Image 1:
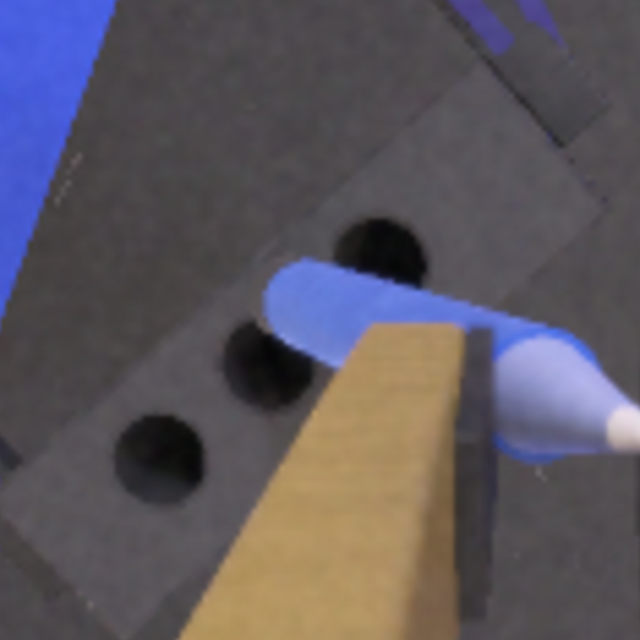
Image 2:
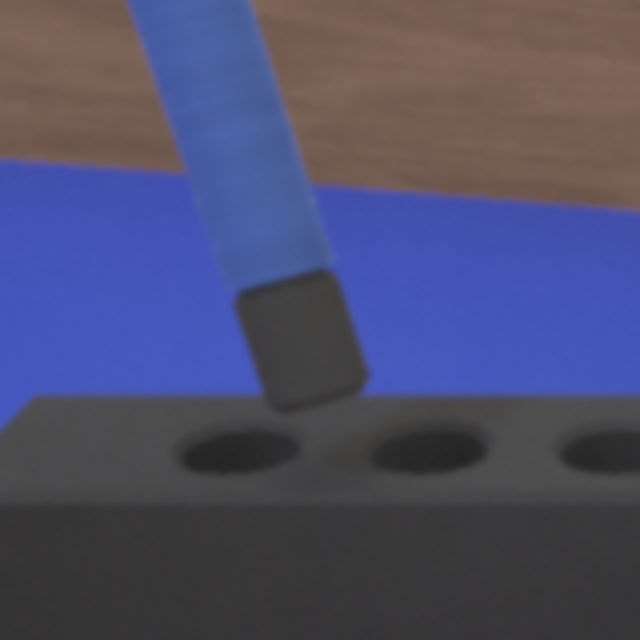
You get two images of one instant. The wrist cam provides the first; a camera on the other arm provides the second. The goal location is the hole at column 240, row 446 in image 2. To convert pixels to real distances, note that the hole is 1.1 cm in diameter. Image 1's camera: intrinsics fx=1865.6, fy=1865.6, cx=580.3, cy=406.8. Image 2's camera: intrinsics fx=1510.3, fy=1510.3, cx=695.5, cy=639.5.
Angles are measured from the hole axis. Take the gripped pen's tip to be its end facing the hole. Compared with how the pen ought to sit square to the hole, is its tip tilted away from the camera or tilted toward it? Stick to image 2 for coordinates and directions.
Toward it
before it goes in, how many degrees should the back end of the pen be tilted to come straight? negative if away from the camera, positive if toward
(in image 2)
+17°
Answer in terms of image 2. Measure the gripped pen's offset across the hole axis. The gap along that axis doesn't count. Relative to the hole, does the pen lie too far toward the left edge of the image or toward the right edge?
It lies too far toward the right edge.
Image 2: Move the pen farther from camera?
Yes
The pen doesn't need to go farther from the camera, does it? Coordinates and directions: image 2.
Yes, it does.
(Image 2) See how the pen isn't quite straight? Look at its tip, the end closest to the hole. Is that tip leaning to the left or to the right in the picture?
Right
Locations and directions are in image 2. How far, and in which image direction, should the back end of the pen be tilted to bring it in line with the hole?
10° to the right
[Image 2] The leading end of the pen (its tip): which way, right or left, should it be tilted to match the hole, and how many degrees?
Left, 10°
